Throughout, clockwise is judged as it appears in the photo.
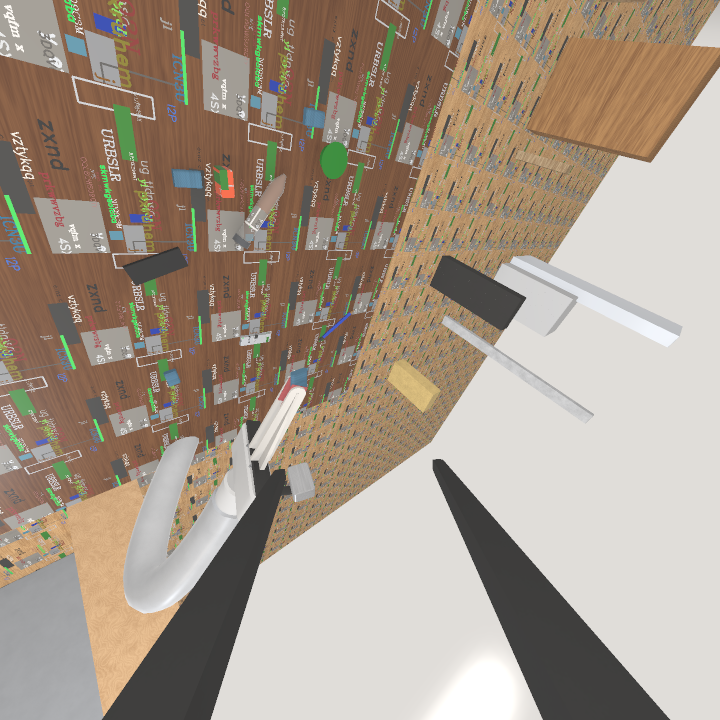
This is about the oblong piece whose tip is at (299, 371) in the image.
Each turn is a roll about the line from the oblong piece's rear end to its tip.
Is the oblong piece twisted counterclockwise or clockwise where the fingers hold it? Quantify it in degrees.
Counterclockwise, 19.0°

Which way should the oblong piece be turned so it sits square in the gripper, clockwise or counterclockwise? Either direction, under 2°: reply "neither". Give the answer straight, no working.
Clockwise
